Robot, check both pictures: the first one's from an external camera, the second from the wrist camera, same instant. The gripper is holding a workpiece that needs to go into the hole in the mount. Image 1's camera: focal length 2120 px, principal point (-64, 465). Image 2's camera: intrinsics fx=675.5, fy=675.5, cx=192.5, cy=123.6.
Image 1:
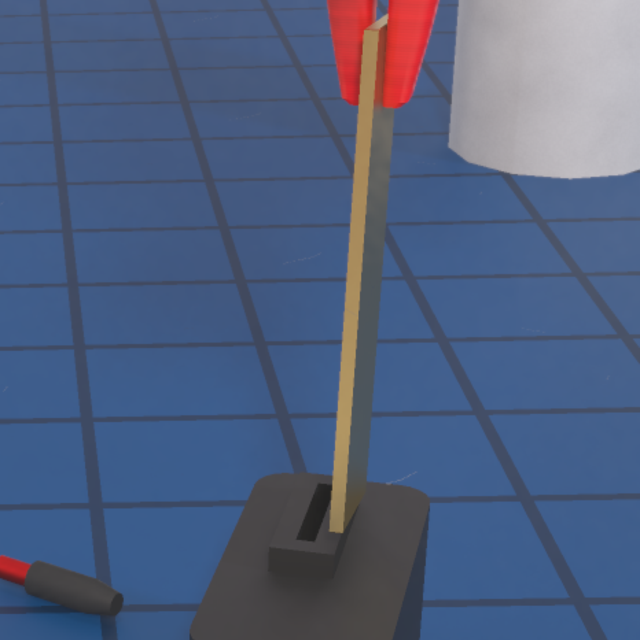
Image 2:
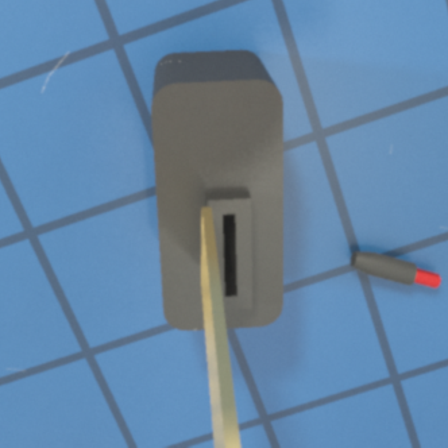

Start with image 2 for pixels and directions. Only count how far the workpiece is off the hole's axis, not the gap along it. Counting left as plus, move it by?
-6.4 mm
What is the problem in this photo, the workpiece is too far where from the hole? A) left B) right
A
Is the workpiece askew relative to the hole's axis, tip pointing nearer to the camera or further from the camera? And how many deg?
Nearer, 6 degrees
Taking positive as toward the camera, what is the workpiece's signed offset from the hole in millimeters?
+6.2 mm
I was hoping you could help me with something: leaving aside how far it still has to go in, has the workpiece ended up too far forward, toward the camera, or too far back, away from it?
forward
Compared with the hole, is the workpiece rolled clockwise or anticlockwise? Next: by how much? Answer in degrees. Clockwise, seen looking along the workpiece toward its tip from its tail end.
Clockwise, 2 degrees
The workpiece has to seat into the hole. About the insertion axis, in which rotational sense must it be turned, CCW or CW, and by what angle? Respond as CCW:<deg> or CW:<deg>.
CCW:2
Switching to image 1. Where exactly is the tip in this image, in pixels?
(347, 511)
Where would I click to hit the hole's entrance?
(316, 511)
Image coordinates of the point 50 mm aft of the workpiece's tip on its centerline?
(365, 267)
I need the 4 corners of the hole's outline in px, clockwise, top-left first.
(318, 483), (336, 485), (314, 541), (295, 539)
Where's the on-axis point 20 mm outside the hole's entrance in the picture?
(321, 421)
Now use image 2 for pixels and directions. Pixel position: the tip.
(206, 246)
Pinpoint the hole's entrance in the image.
(230, 256)
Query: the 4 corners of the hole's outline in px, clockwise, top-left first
(222, 214), (235, 213), (237, 296), (224, 296)
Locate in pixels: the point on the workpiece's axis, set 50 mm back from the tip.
(219, 378)
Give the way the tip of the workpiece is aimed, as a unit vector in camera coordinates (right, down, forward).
[-0.04, -0.41, 0.91]
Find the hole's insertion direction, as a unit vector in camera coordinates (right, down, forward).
[-0.03, -0.30, 0.95]
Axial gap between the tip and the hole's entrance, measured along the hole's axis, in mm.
3.5 mm
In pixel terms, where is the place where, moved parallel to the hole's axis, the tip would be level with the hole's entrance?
(205, 240)
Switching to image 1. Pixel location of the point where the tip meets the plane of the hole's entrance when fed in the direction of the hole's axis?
(347, 527)
